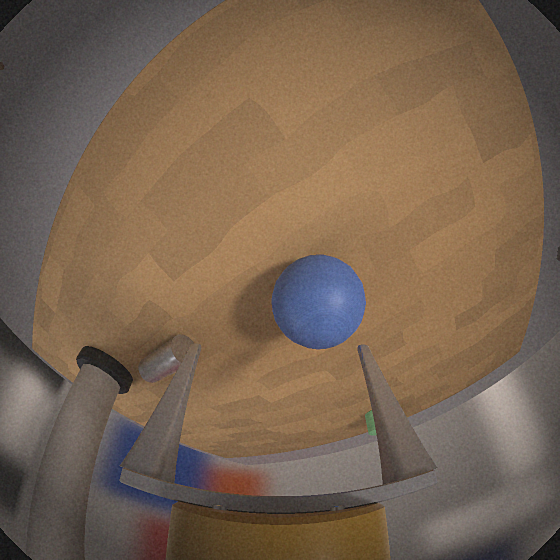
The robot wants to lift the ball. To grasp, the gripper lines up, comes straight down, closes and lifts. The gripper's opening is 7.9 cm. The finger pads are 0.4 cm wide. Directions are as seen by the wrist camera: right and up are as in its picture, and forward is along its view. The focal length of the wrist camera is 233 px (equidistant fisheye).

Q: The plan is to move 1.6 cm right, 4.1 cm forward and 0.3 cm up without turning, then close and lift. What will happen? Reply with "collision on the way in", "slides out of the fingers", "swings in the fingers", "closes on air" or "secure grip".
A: slides out of the fingers

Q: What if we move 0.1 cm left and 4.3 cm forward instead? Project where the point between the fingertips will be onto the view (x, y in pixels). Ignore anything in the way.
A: (278, 330)
